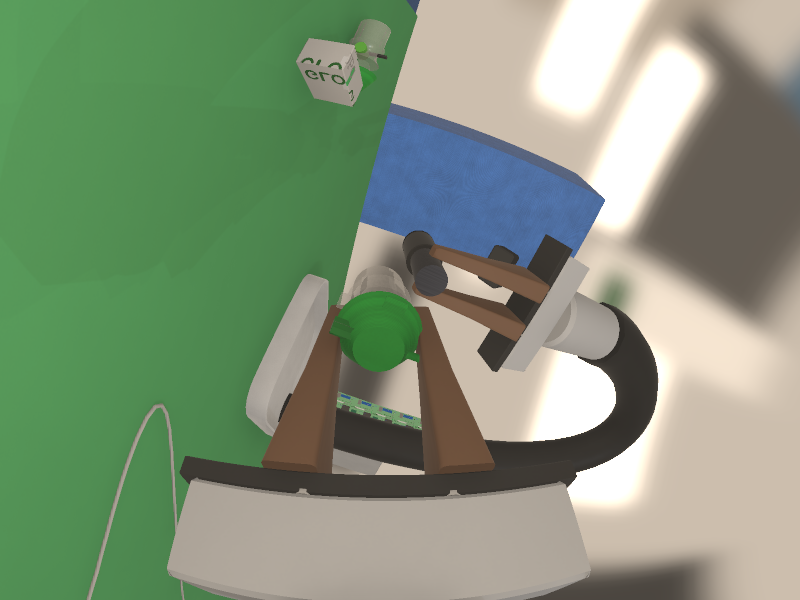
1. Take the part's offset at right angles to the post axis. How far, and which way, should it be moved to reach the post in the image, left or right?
26.5 mm right

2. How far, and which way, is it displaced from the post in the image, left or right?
26.5 mm left

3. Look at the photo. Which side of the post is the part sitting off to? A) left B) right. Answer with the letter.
A
